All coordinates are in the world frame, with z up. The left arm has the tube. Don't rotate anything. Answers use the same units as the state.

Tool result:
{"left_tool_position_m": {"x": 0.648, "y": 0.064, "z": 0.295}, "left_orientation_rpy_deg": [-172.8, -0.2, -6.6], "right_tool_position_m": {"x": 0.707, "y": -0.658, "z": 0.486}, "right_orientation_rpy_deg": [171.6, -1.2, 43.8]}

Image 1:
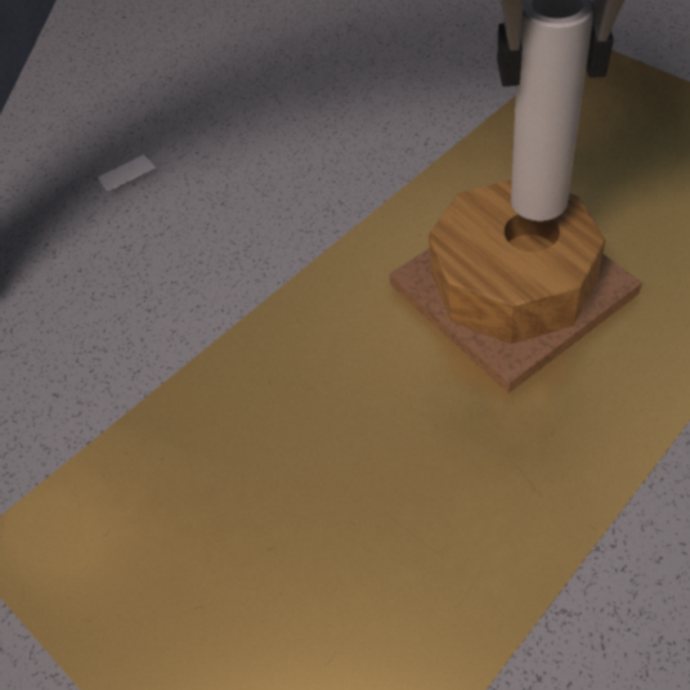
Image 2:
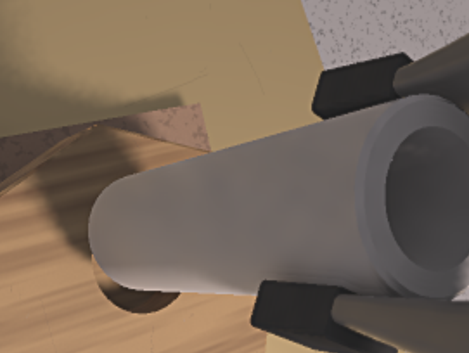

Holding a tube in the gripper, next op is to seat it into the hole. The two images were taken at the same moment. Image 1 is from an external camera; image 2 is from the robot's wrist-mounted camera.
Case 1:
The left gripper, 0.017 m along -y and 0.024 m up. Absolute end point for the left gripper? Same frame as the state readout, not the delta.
{"x": 0.648, "y": 0.047, "z": 0.319}
